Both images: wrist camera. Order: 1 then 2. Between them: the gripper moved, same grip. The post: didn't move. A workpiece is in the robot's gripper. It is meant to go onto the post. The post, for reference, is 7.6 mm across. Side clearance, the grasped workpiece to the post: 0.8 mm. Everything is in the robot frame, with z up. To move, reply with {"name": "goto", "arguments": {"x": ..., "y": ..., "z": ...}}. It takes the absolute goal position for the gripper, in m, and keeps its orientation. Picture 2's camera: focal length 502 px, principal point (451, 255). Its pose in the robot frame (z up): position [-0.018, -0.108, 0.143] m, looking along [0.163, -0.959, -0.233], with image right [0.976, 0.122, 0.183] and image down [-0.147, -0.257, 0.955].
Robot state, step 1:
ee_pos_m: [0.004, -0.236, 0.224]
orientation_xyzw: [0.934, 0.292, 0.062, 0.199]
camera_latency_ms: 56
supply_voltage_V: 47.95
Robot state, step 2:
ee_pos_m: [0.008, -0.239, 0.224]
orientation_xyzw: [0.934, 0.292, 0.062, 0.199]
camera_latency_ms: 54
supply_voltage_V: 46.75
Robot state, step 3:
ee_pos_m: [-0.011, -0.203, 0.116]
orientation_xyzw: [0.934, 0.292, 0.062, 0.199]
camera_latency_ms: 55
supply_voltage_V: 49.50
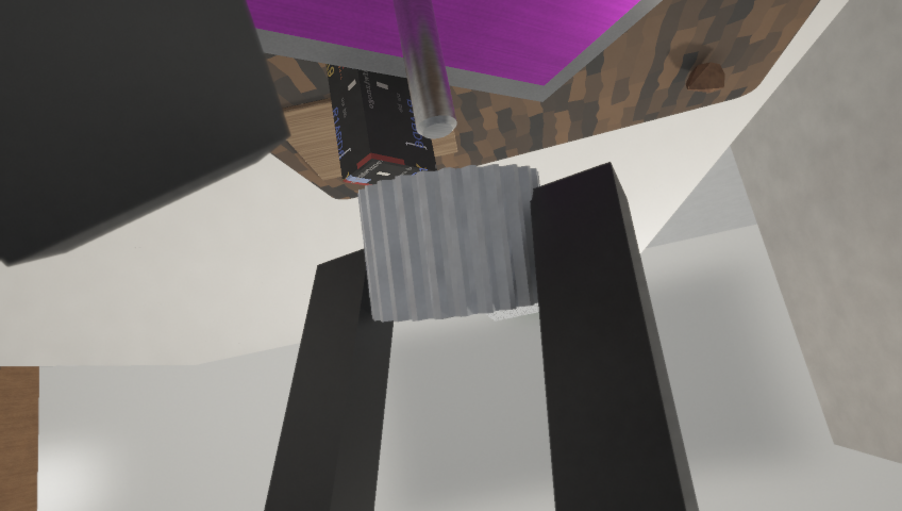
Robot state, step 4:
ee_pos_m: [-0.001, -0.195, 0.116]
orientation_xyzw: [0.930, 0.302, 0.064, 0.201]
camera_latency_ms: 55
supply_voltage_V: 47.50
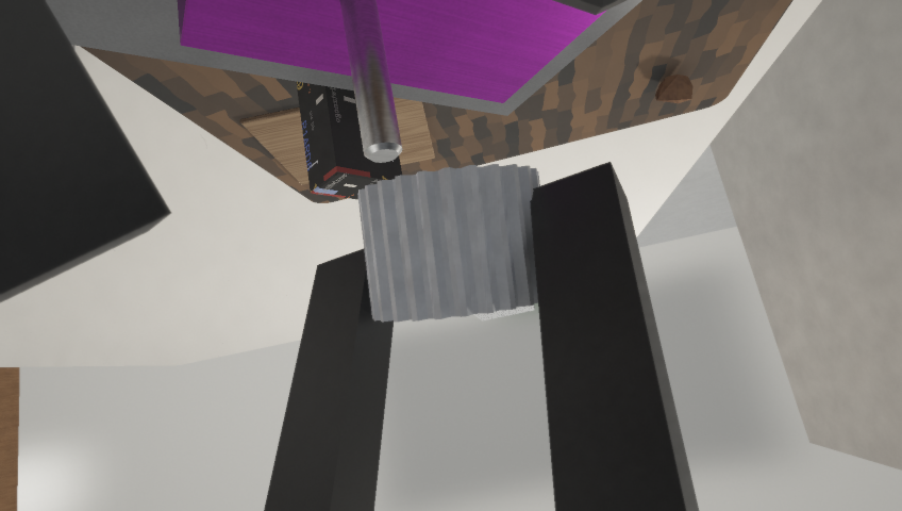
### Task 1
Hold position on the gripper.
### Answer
{"name": "goto", "arguments": {"x": -0.001, "y": -0.195, "z": 0.116}}
